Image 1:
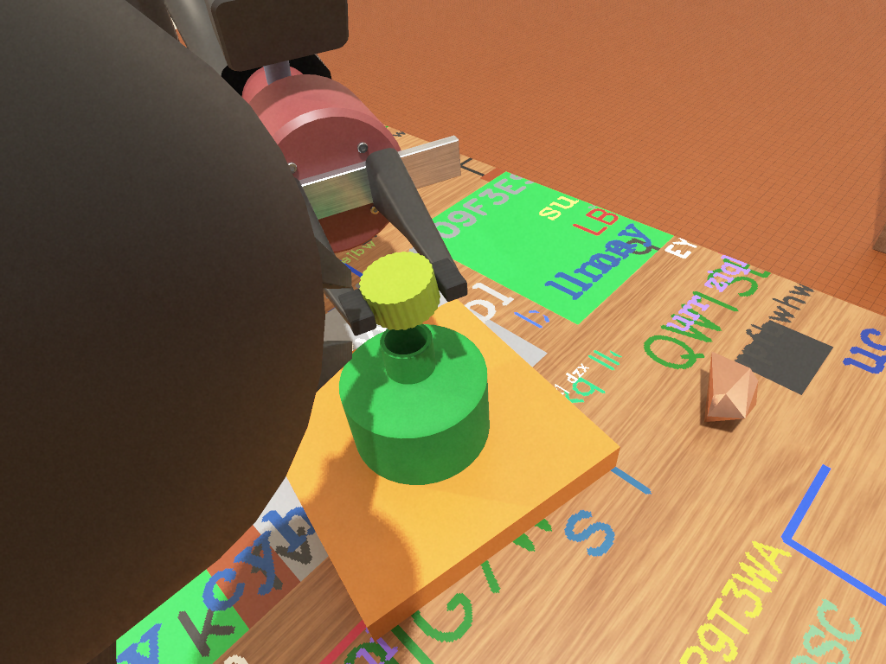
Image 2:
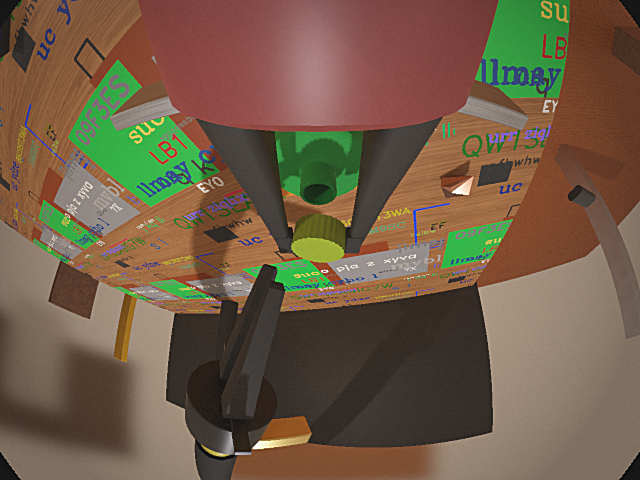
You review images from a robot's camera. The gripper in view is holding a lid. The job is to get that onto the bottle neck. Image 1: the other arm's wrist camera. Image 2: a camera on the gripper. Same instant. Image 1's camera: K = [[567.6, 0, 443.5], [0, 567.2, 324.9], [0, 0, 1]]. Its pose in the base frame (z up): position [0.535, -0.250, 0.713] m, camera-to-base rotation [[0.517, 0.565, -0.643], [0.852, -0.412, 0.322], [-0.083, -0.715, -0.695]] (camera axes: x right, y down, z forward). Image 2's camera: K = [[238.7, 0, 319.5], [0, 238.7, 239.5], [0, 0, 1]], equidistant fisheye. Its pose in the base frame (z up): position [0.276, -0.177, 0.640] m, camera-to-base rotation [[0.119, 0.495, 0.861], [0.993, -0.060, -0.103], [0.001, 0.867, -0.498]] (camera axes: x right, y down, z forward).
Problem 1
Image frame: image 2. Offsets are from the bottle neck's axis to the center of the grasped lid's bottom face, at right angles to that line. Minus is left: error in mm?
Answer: 1.4 mm
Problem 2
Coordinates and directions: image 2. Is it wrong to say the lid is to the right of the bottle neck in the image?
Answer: No
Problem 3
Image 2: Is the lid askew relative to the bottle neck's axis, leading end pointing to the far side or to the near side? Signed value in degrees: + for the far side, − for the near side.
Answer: -1
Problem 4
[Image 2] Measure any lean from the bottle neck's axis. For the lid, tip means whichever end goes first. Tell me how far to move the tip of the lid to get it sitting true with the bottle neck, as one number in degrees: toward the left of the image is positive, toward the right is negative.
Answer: 7°
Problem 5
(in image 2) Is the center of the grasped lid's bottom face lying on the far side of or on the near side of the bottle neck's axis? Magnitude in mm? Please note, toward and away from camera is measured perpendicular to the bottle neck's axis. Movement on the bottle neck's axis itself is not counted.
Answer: Far side, 3.3 mm
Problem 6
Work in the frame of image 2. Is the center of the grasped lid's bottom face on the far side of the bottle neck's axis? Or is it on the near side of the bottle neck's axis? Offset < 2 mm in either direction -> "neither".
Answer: Far side
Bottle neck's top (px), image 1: (405, 338)
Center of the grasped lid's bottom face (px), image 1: (404, 303)
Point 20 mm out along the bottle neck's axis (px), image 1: (399, 302)
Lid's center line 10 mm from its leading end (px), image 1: (398, 284)
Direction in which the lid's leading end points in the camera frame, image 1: [0.19, 0.66, 0.73]
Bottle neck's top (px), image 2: (318, 194)
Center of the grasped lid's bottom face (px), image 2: (320, 228)
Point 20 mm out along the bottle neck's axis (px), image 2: (318, 222)
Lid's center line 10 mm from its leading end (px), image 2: (318, 244)
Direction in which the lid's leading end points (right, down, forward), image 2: [0.12, -0.87, 0.49]
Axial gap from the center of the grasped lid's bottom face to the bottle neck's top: 21.6 mm
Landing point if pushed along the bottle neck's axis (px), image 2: (320, 197)
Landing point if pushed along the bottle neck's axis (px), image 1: (411, 342)
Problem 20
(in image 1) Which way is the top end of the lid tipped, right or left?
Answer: It's tipped left.
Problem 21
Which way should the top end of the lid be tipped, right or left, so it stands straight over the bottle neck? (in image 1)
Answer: It should be tipped right.
